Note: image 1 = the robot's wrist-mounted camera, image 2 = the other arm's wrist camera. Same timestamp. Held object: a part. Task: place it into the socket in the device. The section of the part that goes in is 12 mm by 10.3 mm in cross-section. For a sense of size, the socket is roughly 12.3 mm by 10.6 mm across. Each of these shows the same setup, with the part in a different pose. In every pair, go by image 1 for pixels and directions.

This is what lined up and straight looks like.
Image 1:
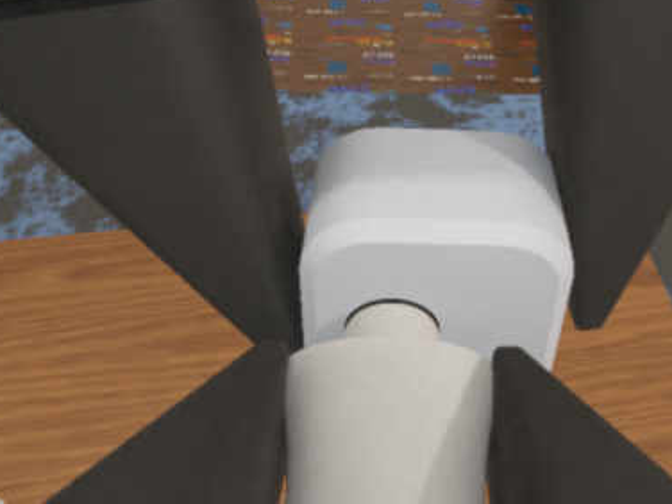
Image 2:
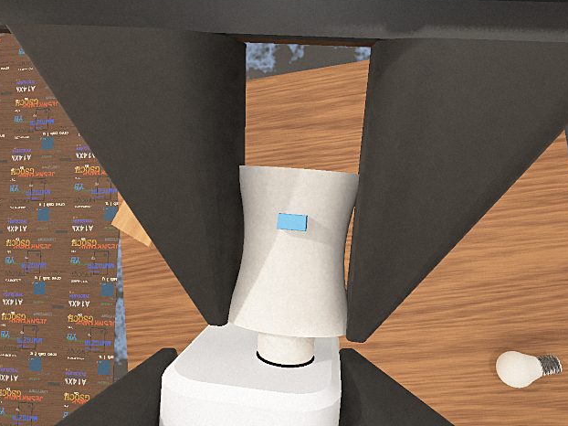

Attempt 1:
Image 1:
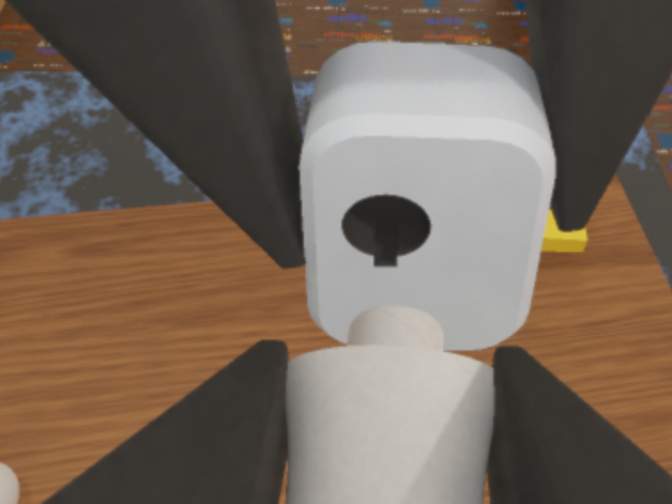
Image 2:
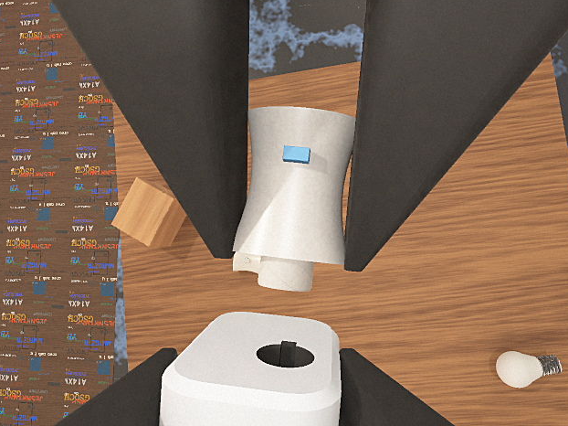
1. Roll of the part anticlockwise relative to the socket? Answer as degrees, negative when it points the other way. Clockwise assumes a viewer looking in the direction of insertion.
0
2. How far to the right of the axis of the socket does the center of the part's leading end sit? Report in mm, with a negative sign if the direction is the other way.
1.6
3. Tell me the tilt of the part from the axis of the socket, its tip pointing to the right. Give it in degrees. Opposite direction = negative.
2
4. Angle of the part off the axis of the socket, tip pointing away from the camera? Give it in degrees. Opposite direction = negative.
-7
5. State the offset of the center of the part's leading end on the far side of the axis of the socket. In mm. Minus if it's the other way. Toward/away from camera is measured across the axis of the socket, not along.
4.0
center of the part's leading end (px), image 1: (396, 329)
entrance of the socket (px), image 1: (386, 227)
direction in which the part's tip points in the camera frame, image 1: [0.03, -0.68, 0.74]
